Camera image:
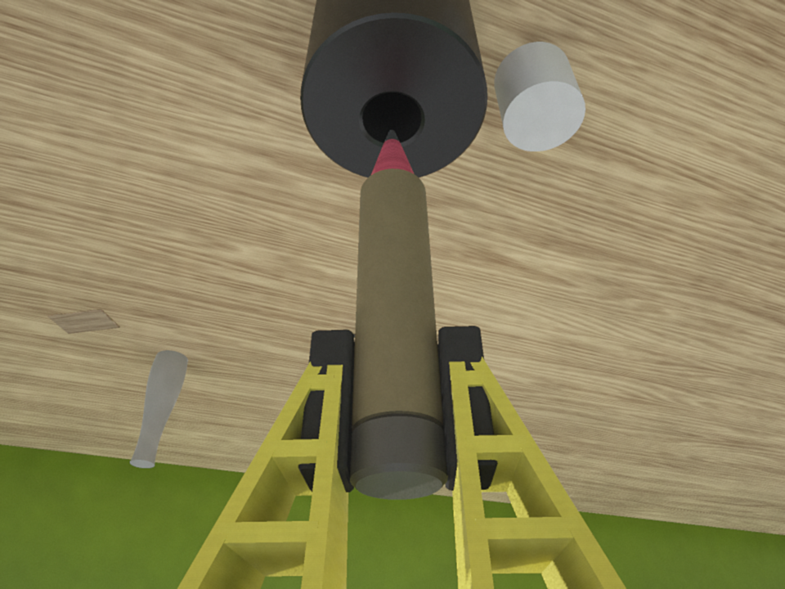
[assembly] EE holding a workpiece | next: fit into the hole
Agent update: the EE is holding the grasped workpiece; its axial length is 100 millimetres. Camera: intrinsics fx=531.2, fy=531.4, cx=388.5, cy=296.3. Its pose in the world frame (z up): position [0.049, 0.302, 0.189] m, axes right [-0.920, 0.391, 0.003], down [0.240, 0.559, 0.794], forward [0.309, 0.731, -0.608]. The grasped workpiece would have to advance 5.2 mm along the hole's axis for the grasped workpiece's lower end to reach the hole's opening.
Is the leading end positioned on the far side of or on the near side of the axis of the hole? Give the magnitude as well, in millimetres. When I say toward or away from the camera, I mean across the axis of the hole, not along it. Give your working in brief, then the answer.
Leading end at (391, 132), hole at (391, 121)
Gap along the axis ≈ 5.2 mm
Pushed straight in, it lands at (391, 121)
Its miss has a component of 0.2 px to the far side
Scale that way ≈ 2.99 px/mm
Offset = 0.2 / 2.99 = 0.1 mm
Answer: 0.1 mm to the far side

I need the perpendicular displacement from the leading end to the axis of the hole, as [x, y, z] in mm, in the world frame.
[-0.1, 0.0, 0.0]

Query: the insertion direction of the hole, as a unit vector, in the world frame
[0.00, 0.00, -1.00]

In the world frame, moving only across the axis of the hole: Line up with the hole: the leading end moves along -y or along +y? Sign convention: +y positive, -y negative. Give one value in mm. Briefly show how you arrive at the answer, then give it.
Move right ≈ 0.1 mm, along [-0.93, 0.38, 0.00]
Move to the far side ≈ -0.1 mm, along [0.38, 0.93, 0.00]
y: 0.1 × 0.38 + -0.1 × 0.93 = -0.1 mm
Answer: -0.1

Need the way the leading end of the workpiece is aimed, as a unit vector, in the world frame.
[0.01, 0.00, -1.00]

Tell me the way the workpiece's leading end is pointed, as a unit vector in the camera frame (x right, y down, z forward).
[-0.01, -0.79, 0.61]

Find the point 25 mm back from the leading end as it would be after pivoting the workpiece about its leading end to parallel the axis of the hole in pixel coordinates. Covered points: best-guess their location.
(392, 191)
